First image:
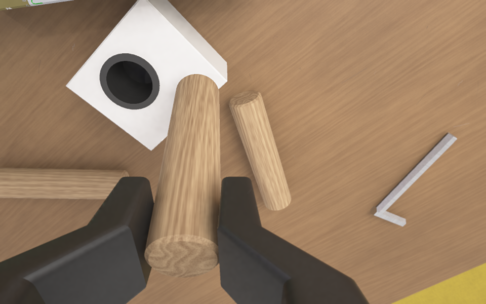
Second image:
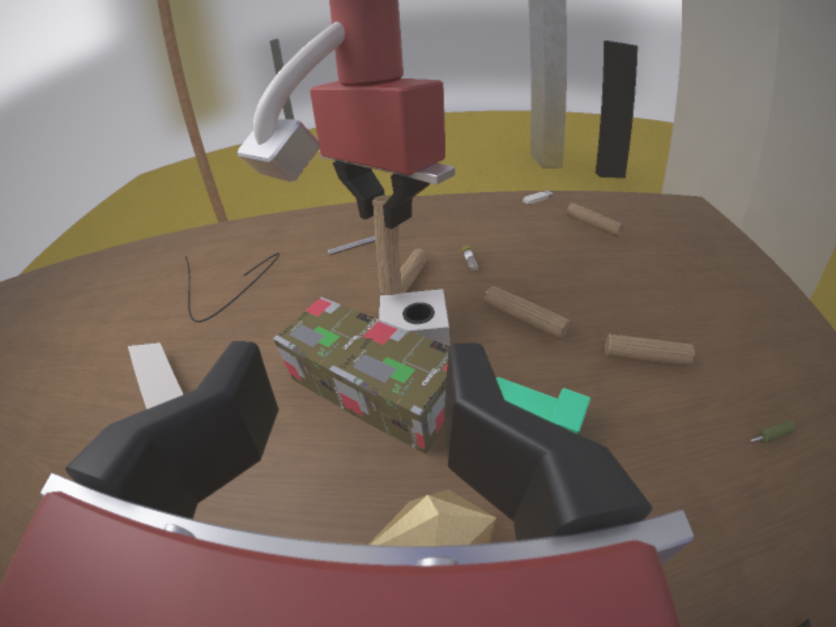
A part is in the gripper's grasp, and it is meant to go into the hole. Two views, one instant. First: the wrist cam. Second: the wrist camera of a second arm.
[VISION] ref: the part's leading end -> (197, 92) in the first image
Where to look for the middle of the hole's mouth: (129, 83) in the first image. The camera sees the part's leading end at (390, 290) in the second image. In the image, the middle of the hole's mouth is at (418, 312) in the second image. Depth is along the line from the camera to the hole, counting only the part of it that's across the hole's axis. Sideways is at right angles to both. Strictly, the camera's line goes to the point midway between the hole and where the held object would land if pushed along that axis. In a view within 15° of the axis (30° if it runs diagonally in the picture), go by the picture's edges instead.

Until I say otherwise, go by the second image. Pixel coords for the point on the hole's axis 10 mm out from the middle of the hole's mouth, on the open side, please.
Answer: (417, 302)

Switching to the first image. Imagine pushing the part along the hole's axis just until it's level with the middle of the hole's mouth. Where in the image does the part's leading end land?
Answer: (199, 85)

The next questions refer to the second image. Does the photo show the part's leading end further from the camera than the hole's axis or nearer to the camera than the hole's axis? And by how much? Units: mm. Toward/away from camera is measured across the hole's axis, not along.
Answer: 23 mm further

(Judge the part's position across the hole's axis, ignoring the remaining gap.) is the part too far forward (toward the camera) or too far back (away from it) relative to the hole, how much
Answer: too far back, 23 mm

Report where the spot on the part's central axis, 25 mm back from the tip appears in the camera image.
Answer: (388, 263)

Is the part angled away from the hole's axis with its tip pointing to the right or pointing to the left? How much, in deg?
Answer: 5° left

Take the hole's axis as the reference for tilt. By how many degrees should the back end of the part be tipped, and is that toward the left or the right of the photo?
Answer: 5°, toward the left.

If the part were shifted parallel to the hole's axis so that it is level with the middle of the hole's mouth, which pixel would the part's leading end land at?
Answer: (391, 298)

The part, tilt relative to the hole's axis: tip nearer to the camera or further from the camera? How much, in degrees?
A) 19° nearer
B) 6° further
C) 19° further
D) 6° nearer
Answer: D

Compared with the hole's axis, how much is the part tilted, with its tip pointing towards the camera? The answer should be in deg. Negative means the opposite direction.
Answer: 6

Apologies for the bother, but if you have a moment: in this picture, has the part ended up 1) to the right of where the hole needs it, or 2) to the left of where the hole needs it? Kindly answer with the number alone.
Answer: 2

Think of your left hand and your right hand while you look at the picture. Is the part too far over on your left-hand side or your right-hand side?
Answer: It's too far over on the left-hand side.

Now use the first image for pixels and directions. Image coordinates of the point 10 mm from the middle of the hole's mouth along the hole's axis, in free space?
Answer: (123, 91)

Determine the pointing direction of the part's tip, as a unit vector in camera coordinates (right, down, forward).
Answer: [-0.07, -0.65, 0.76]
